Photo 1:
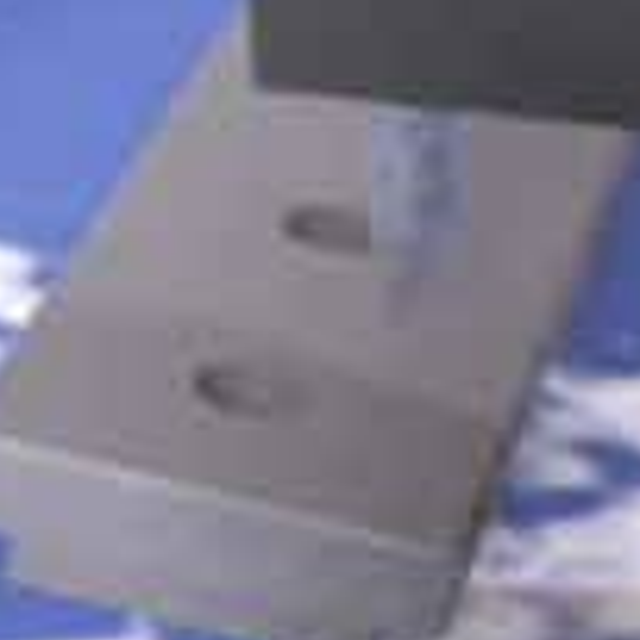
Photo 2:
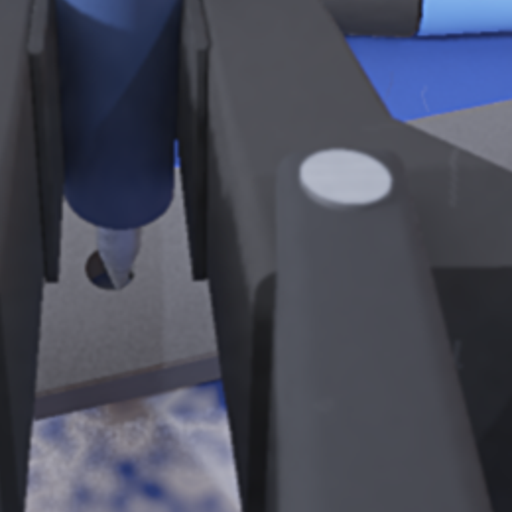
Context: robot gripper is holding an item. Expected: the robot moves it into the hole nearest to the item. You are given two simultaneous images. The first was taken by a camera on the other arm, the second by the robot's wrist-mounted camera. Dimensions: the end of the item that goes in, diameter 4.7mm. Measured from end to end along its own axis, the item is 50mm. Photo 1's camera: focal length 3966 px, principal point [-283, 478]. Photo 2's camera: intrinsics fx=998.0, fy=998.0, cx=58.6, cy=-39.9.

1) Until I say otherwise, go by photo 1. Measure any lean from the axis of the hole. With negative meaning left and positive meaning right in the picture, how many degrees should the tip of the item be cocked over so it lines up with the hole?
-5°
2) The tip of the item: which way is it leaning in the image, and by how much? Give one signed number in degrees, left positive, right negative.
-5°
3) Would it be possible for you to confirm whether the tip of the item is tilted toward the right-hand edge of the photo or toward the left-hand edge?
It is tilted toward the right-hand edge.
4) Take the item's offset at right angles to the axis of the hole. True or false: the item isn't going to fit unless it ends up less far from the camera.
False
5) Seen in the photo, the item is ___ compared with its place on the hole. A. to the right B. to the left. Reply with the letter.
A
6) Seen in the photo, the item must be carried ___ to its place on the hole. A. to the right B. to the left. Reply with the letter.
B
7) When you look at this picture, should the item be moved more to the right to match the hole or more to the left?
left
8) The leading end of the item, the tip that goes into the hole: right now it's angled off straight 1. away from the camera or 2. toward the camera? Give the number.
2
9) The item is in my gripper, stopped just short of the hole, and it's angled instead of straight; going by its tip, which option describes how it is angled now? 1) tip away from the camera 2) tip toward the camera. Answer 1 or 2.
2
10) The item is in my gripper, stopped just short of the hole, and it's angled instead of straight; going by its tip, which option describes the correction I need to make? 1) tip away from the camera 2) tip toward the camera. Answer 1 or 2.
1
